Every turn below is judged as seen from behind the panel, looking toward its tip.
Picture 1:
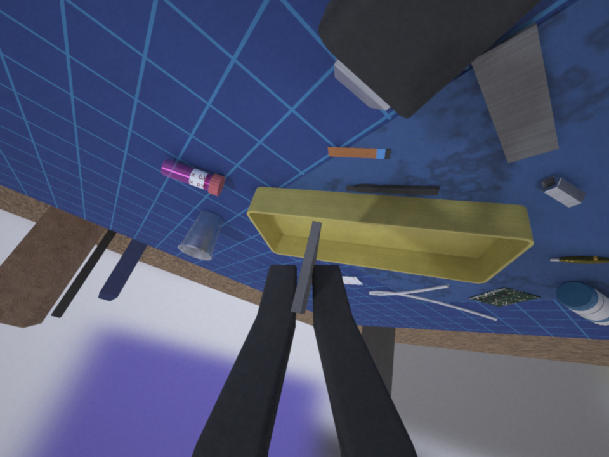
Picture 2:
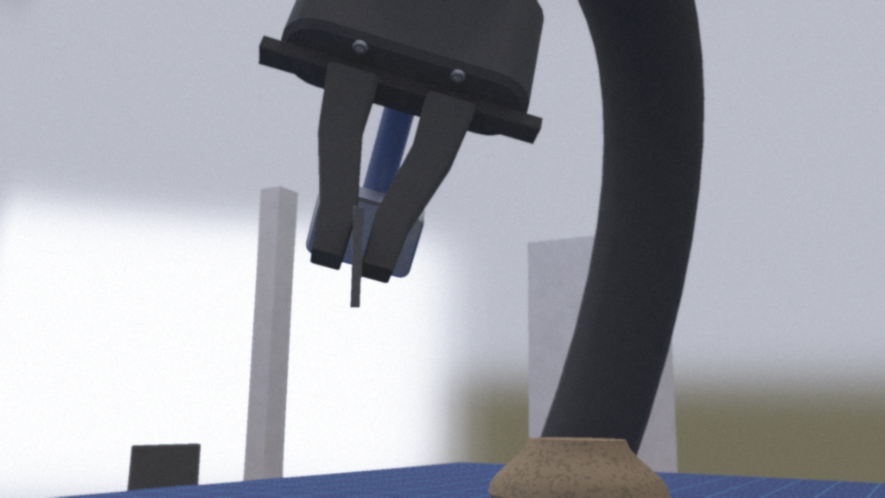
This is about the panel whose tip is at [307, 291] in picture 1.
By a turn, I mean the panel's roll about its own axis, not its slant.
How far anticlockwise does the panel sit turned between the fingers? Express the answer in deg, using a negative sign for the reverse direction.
-13.4
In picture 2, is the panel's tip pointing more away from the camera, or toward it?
toward
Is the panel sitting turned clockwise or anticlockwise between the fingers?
clockwise
